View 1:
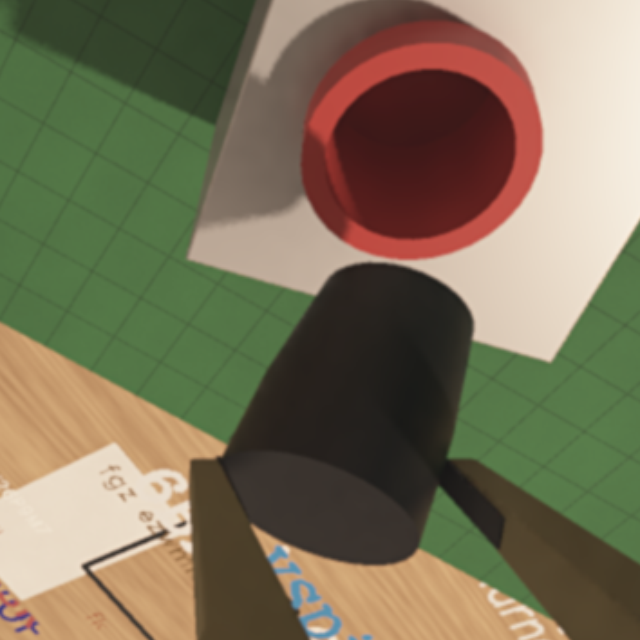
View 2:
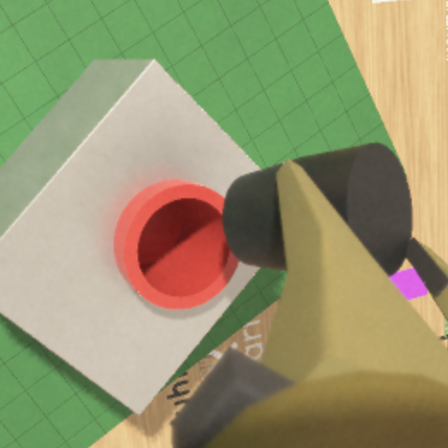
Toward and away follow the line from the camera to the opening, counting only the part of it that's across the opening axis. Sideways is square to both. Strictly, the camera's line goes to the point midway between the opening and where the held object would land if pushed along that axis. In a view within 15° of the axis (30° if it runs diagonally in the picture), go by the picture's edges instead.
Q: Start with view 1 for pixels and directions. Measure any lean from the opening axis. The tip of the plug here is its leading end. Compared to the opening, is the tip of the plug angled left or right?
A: Right.

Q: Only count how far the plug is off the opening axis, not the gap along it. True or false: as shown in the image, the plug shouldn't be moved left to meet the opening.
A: True

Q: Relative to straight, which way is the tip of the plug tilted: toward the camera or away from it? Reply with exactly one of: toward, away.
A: toward

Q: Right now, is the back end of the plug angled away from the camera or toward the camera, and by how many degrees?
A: Away from the camera, 20 degrees

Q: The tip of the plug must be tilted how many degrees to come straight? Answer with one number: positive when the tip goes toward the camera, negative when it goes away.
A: -20°

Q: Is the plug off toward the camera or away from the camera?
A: away from the camera

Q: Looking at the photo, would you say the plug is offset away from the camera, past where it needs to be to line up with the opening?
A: Yes

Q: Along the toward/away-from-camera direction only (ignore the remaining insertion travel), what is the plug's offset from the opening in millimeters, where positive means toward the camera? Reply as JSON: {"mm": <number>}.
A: {"mm": -15.6}
